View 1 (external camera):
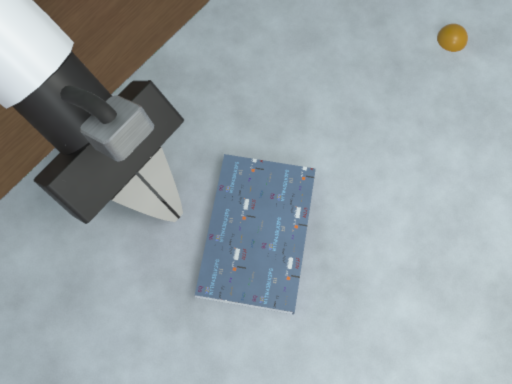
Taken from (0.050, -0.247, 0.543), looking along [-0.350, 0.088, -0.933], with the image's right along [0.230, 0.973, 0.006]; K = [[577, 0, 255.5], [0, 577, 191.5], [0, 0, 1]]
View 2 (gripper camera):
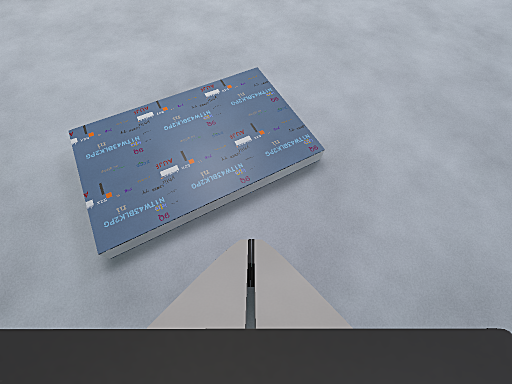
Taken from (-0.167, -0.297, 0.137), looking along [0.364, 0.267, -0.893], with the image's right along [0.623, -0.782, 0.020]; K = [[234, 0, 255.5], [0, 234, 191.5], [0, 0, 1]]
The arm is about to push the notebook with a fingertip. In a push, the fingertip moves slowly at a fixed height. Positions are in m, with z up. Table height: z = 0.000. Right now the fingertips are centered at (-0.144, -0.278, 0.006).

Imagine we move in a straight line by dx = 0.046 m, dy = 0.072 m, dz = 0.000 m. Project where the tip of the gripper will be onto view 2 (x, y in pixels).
(214, 134)

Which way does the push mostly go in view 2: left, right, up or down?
up

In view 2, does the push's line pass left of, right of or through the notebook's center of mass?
Right of it

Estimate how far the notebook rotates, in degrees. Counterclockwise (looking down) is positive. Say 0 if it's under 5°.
16

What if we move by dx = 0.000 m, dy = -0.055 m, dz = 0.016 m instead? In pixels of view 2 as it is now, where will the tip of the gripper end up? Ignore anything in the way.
(349, 320)

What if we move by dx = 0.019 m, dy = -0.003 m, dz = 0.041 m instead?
(284, 197)

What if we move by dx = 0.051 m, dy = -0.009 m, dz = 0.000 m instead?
(314, 194)

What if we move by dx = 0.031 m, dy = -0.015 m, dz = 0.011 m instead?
(308, 217)

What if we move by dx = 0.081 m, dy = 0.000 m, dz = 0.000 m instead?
(326, 156)

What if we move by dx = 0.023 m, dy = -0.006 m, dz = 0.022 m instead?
(290, 211)

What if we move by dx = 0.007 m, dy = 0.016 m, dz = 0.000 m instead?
(238, 222)
